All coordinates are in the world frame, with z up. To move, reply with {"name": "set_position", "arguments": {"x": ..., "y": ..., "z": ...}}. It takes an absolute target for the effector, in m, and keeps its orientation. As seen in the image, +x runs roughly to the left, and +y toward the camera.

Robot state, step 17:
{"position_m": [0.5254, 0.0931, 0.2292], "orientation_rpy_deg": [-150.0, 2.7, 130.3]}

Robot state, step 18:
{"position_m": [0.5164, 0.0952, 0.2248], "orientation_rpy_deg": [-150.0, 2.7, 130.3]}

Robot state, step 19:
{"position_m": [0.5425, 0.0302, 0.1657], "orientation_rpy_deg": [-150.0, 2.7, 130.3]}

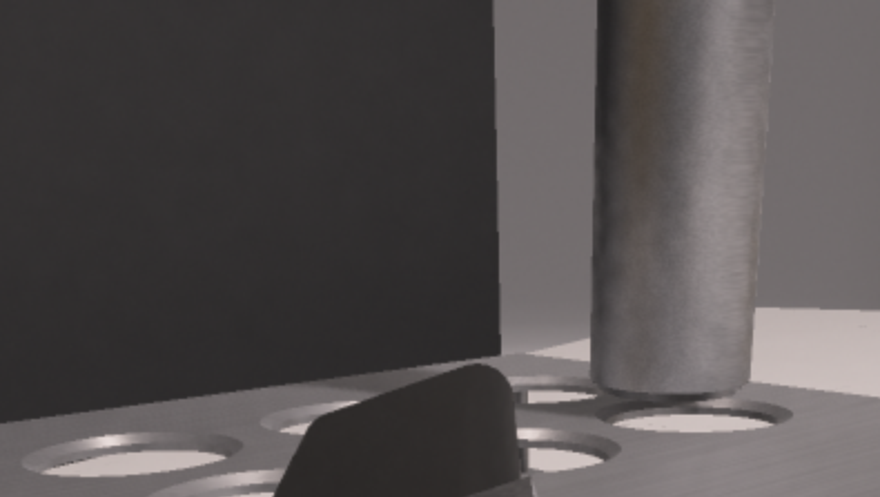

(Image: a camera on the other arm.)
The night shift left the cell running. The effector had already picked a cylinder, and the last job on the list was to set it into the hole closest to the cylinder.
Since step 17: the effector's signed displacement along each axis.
[0.0171, -0.0629, -0.0635]
